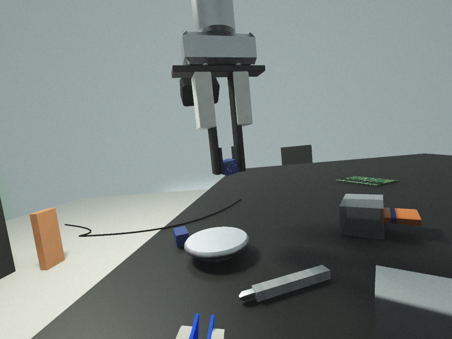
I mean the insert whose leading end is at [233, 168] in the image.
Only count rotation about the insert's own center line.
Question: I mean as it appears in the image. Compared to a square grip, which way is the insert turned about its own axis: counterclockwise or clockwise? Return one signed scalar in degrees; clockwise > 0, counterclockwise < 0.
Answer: -11
